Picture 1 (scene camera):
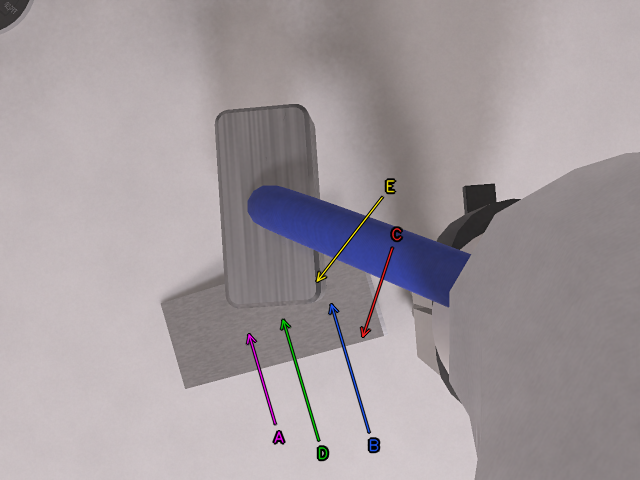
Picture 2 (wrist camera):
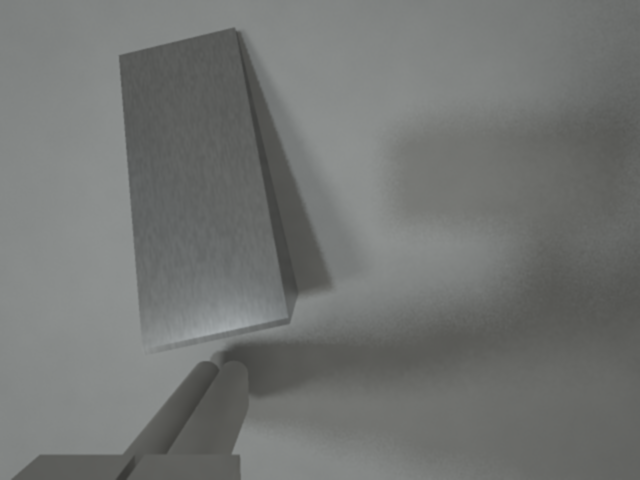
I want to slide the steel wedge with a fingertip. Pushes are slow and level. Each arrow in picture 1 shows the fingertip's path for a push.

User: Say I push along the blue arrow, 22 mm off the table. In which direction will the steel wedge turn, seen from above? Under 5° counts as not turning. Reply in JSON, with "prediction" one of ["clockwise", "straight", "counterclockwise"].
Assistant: {"prediction": "counterclockwise"}
